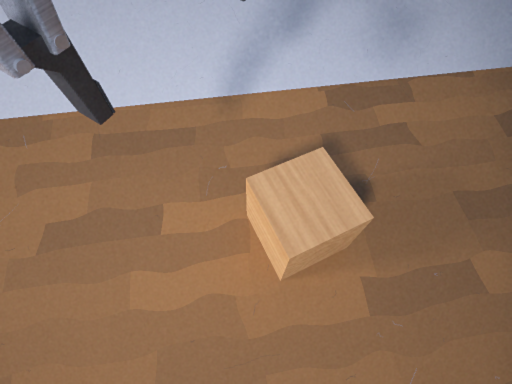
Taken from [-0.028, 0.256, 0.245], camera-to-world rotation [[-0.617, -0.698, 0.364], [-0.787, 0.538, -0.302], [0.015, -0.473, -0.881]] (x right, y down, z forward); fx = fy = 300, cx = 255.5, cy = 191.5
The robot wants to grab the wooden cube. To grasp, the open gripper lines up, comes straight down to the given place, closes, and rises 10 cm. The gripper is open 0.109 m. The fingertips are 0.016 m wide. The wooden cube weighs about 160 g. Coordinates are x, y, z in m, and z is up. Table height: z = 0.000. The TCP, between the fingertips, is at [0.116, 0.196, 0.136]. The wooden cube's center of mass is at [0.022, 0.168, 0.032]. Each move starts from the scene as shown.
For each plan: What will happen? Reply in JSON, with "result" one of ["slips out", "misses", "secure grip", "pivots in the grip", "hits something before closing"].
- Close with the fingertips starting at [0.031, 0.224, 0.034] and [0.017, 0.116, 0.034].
{"result": "secure grip"}
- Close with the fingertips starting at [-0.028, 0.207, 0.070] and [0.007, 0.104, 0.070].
{"result": "misses"}
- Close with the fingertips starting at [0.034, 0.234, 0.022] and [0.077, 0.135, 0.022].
{"result": "slips out"}
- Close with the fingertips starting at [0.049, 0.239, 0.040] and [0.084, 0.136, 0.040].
{"result": "slips out"}
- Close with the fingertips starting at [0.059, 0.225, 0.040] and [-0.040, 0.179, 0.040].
{"result": "slips out"}
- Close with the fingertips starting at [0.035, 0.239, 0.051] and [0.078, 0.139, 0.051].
{"result": "slips out"}
